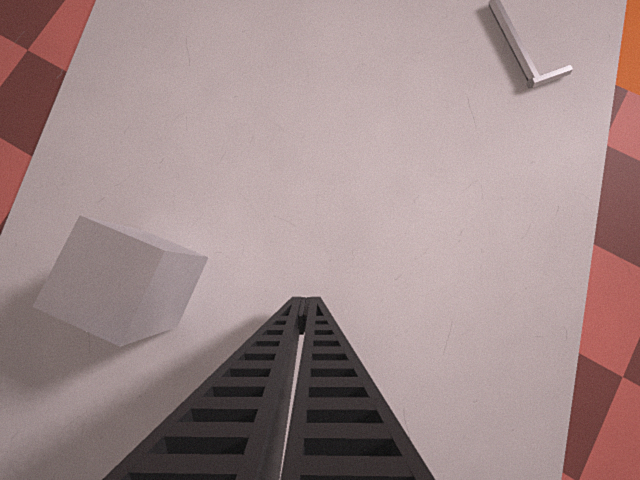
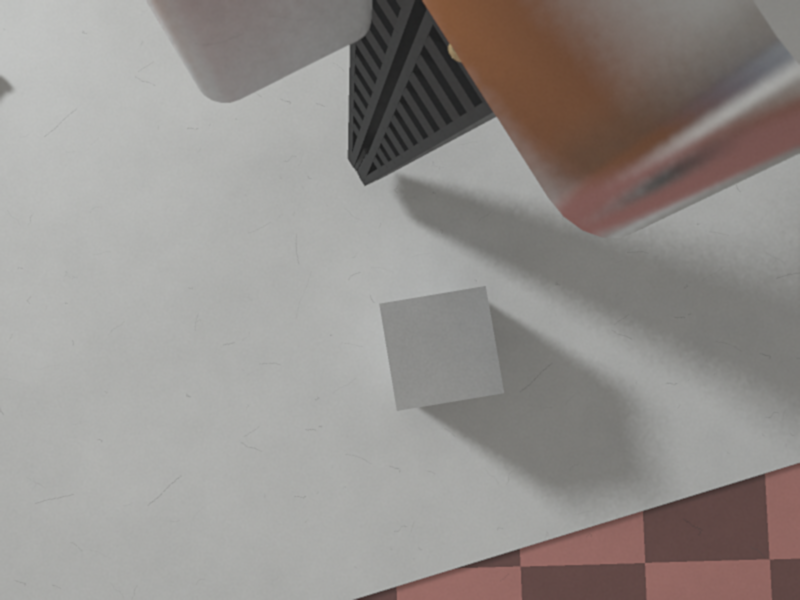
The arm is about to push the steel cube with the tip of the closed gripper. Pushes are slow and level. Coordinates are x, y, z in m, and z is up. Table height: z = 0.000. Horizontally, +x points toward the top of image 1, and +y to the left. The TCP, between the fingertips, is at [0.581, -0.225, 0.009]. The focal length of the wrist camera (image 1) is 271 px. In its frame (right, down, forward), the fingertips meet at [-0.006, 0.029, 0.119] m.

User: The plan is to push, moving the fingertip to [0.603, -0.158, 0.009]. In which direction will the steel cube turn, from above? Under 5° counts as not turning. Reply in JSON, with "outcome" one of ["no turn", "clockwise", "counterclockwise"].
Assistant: {"outcome": "counterclockwise"}

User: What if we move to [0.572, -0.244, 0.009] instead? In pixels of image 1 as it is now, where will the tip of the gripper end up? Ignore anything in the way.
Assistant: [351, 327]
